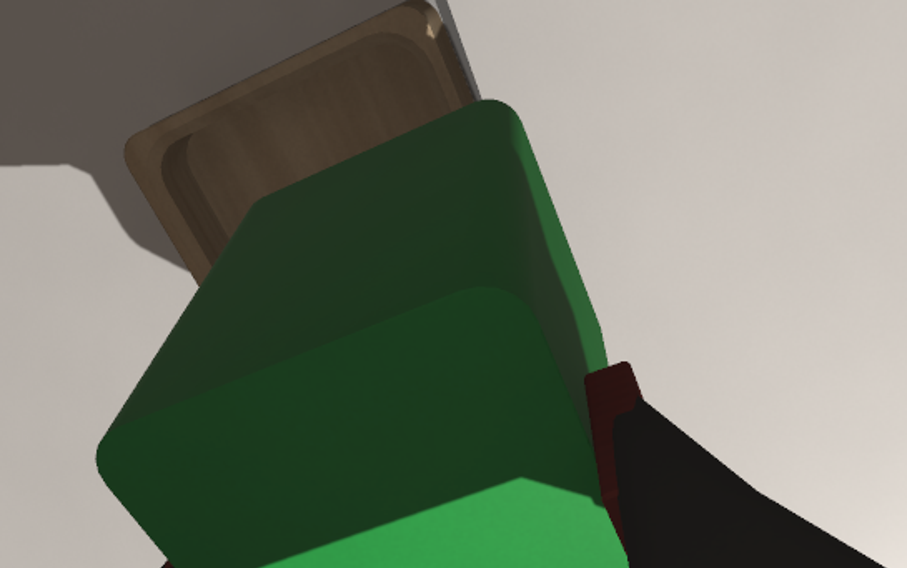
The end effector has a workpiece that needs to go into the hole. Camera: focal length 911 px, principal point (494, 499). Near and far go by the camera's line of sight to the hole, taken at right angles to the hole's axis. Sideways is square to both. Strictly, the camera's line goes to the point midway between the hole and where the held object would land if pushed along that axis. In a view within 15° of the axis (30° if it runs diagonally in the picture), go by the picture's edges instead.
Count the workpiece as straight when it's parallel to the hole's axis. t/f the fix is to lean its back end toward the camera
true
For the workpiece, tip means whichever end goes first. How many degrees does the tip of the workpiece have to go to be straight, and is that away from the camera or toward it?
3°, away from the camera
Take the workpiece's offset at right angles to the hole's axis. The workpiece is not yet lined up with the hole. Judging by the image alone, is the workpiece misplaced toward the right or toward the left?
Toward the right
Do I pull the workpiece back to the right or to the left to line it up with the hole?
left
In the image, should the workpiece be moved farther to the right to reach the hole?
No
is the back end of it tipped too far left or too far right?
right
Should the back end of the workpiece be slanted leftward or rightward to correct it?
It should be slanted leftward.
